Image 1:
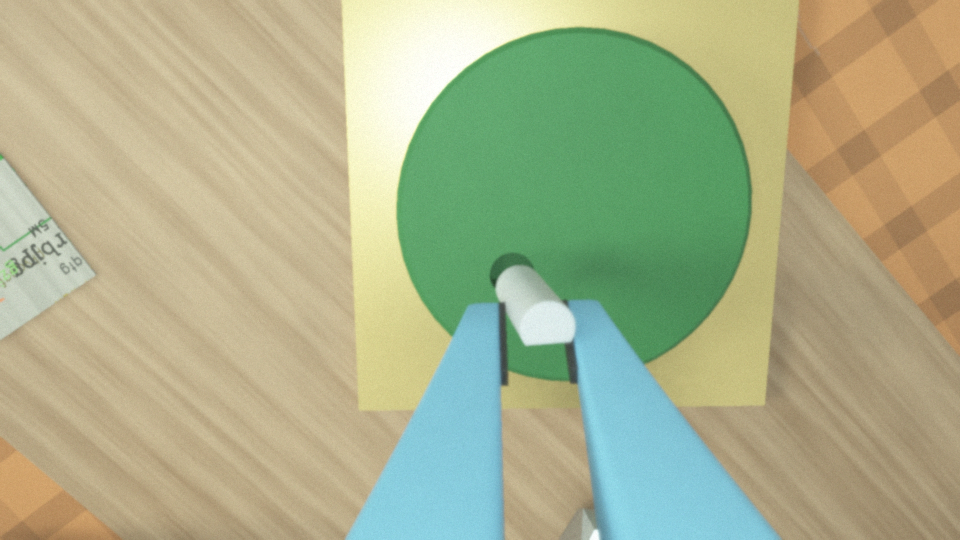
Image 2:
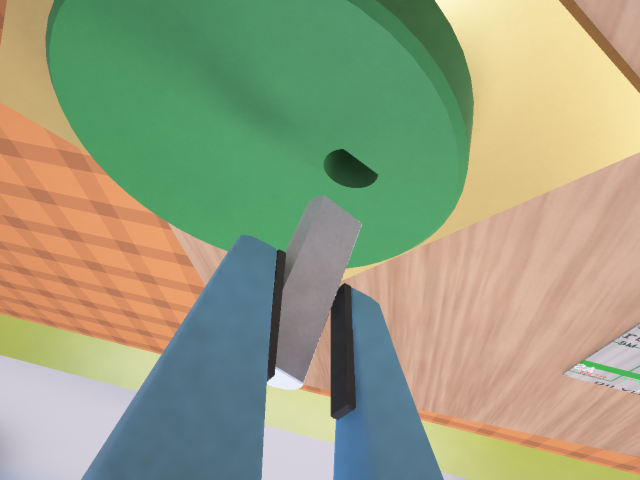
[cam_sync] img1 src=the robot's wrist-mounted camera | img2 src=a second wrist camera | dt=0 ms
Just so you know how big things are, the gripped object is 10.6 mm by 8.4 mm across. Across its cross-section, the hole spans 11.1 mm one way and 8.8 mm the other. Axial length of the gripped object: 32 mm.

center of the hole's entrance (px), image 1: (512, 274)
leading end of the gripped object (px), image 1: (518, 287)
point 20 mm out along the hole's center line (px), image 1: (518, 295)
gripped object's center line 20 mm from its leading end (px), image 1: (536, 311)
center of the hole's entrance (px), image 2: (350, 169)
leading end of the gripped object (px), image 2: (334, 215)
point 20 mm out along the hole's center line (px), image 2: (326, 252)
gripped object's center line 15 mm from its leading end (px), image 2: (307, 280)
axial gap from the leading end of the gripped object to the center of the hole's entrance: 12 mm
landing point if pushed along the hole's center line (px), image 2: (348, 167)
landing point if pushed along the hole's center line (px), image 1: (515, 275)
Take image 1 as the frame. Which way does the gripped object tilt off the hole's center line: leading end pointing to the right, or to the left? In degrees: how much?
6 degrees left
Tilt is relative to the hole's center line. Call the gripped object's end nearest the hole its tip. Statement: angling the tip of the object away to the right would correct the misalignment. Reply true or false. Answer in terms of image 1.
true
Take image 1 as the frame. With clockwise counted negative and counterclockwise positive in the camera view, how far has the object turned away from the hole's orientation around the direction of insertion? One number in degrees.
+2°
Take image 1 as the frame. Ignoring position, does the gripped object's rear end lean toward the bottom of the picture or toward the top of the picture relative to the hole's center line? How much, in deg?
0 degrees
